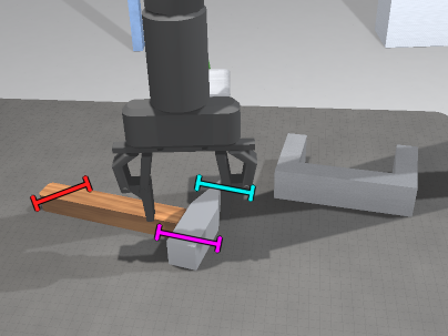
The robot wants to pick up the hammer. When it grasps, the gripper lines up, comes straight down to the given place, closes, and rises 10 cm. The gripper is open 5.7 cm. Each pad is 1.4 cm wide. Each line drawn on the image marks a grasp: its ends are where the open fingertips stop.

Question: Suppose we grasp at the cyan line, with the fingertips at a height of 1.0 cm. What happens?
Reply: The fingers miss it, and close on air.
